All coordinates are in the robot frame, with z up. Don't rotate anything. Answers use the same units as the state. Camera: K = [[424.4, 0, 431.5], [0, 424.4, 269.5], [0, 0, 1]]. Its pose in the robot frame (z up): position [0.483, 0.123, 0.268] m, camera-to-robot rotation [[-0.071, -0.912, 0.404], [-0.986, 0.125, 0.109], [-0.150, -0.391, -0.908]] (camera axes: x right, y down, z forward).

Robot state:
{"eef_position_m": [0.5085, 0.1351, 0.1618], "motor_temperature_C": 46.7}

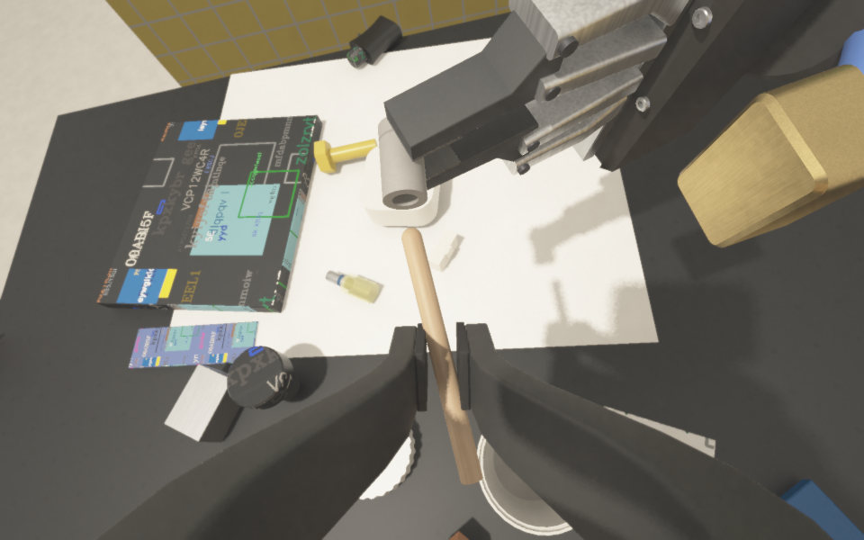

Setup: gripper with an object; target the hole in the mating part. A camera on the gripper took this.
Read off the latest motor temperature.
46.7 C
